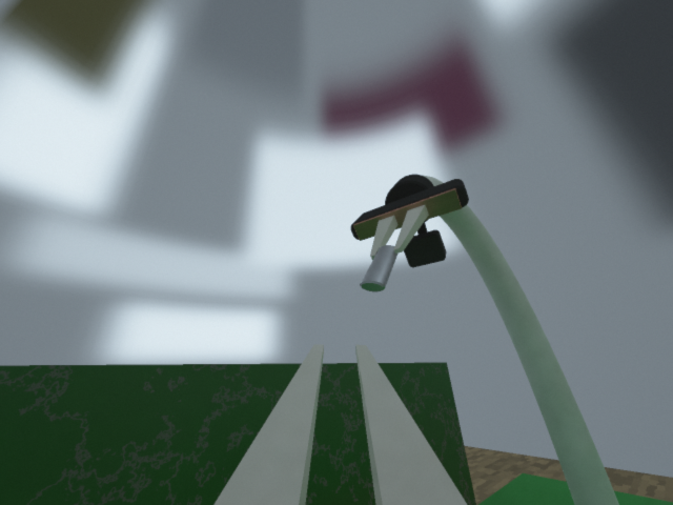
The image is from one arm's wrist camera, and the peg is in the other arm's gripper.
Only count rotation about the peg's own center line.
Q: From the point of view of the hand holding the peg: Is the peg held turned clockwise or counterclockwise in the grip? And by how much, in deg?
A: counterclockwise, 19°

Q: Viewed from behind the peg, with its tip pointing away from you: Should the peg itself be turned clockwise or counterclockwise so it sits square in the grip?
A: clockwise

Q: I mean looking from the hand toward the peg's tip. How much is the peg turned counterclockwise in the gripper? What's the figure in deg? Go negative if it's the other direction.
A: 19

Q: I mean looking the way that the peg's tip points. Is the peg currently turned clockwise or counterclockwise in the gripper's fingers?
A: counterclockwise
